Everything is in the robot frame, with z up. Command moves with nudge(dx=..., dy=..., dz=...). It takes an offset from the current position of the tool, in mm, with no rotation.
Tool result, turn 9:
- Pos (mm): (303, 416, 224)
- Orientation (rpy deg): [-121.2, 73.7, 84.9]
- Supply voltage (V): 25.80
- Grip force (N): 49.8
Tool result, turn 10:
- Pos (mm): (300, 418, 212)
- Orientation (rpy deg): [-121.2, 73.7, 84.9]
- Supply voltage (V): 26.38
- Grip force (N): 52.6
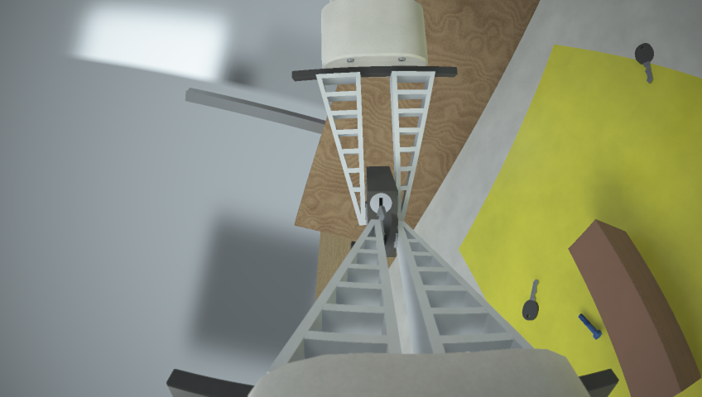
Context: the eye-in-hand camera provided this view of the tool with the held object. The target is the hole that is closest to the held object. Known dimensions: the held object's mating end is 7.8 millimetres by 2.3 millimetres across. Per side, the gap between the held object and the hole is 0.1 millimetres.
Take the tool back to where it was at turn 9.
nudge(dx=3, dy=-2, dz=12)
